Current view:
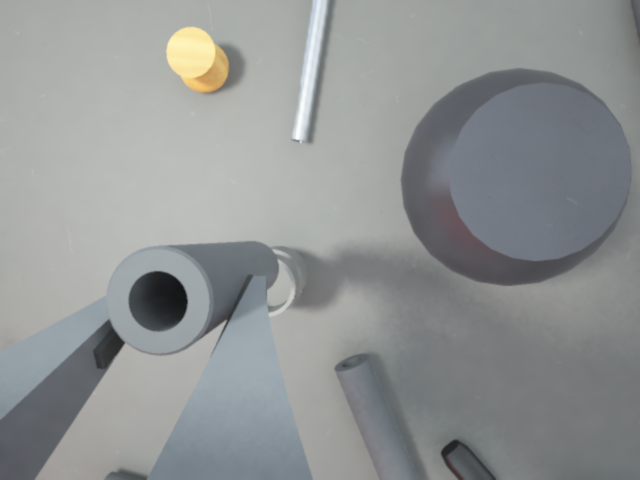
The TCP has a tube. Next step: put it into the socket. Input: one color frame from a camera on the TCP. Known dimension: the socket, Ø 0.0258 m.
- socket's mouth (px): (264, 286)
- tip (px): (252, 267)
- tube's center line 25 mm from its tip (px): (237, 273)
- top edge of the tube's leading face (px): (252, 241)
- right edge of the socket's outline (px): (291, 286)
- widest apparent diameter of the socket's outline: 53 px
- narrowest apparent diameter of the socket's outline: 52 px
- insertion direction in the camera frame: [0.06, -0.06, 1.00]
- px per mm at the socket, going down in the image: 2.1
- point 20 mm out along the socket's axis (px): (256, 293)
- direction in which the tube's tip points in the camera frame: [0.06, -0.02, 1.00]
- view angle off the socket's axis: 13.6°
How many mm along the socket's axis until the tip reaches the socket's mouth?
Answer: Unclear from nearly end-on: about 27 to 49 mm. A side view would help.
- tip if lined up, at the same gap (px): (247, 301)
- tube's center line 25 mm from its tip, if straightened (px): (237, 276)
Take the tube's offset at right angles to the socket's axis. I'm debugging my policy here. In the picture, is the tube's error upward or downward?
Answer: Upward
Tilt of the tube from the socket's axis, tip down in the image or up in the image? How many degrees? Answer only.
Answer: 2.3° down
